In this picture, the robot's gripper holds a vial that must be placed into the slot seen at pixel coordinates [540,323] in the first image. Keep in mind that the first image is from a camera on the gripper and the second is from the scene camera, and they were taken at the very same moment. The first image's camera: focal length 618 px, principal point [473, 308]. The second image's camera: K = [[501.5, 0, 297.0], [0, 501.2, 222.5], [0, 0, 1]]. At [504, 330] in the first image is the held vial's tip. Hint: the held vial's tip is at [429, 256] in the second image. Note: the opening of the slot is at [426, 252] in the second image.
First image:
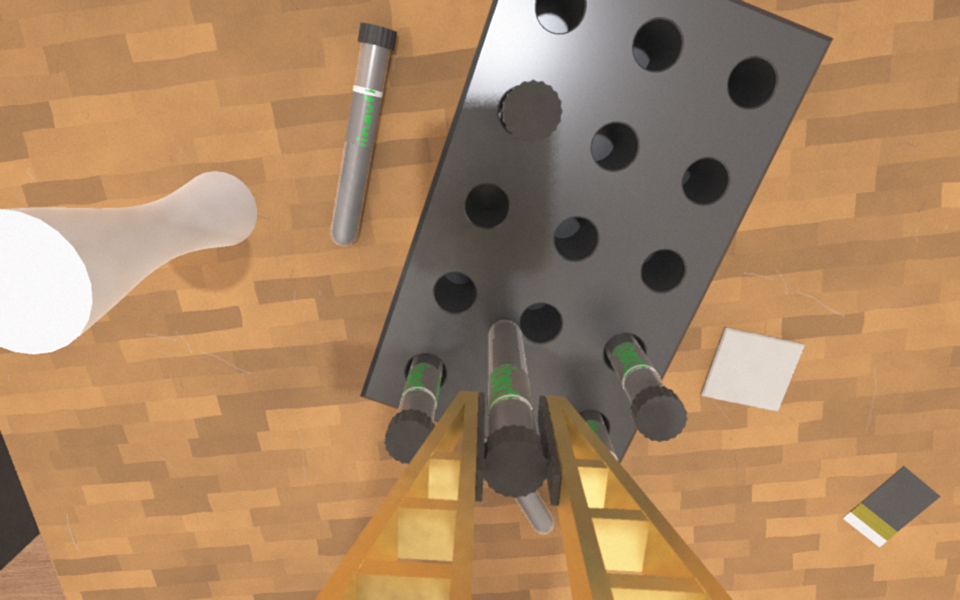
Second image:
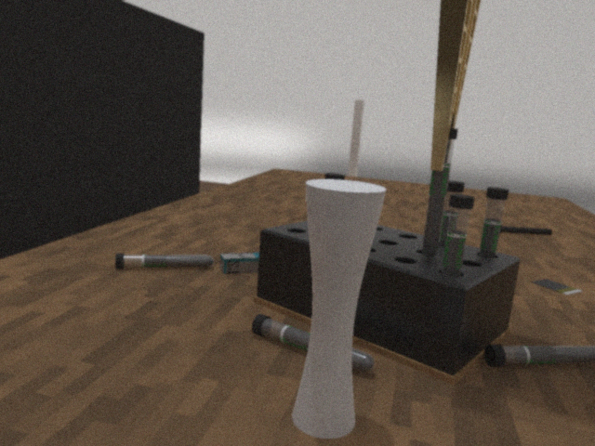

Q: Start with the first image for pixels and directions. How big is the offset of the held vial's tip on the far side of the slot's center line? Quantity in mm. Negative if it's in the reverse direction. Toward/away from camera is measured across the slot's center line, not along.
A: +0.4
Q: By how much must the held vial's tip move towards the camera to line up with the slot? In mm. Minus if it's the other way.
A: +0.4
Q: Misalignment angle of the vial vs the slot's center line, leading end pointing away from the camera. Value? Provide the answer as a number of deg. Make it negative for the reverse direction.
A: 0.0
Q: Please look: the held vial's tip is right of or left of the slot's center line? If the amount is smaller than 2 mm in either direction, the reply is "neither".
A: left
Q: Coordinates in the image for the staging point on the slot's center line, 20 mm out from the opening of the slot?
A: [546, 348]
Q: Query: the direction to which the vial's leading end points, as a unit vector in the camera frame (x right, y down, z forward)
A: [0.02, -0.31, 0.95]
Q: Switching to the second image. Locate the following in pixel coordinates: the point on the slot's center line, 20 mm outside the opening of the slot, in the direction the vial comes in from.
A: [431, 220]
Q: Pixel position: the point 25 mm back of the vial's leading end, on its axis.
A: [434, 216]
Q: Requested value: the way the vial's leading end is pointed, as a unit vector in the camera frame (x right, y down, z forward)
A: [-0.07, 0.97, 0.22]
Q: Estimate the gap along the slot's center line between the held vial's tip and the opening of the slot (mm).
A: 0.2
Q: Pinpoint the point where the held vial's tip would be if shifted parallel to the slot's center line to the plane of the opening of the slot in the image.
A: [428, 257]
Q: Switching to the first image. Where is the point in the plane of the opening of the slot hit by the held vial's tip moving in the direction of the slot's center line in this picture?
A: [504, 330]
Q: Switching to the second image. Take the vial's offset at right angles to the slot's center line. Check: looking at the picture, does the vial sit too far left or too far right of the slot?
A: Too far right
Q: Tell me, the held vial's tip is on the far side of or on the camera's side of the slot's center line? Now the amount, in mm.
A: 11.1 mm to the camera's side
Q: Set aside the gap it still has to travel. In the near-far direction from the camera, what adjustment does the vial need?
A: Move it farther from the camera.
